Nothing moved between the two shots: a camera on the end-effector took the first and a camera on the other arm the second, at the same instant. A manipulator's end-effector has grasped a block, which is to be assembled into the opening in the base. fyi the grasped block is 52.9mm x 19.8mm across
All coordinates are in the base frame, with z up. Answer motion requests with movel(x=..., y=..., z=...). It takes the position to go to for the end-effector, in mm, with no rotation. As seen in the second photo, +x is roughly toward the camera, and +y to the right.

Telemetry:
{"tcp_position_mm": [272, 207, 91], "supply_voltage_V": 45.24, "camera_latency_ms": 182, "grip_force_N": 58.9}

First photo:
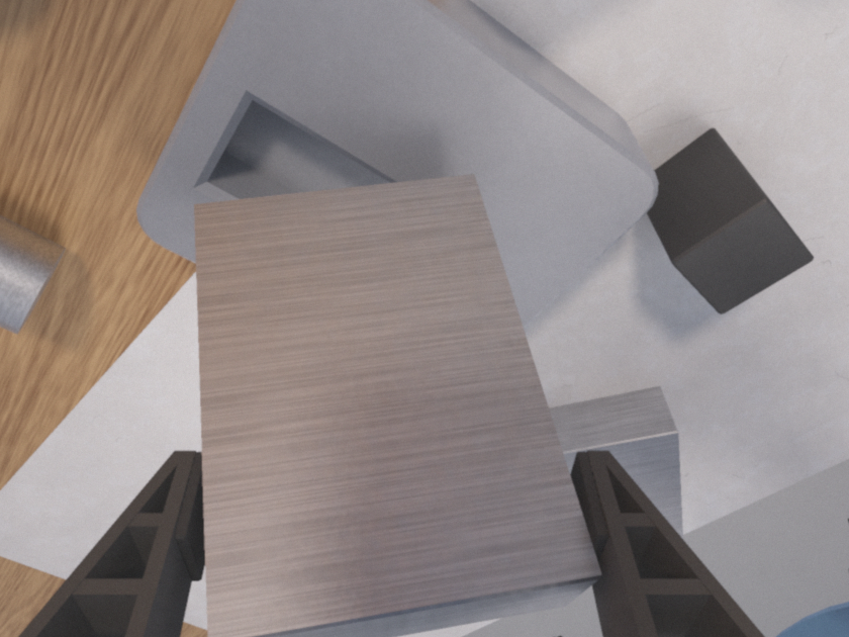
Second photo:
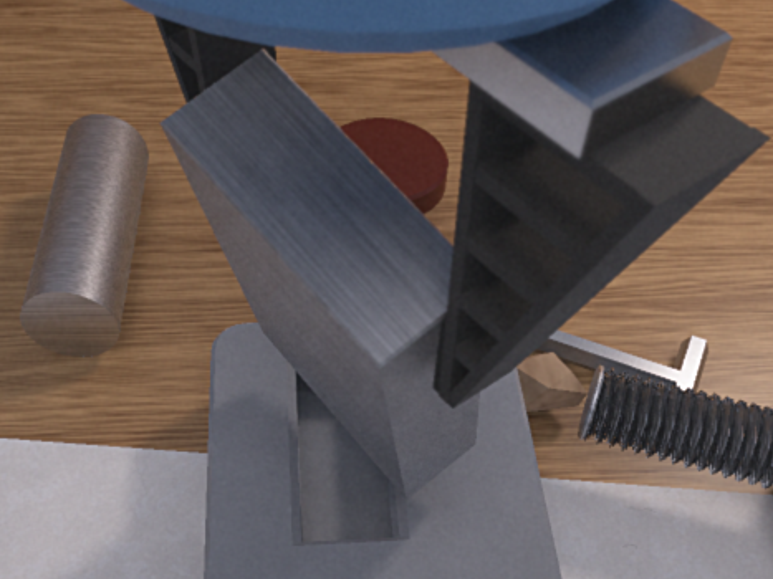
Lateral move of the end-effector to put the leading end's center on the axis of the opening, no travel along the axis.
movel(x=275, y=202, z=91)
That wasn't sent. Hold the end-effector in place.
movel(x=272, y=207, z=91)
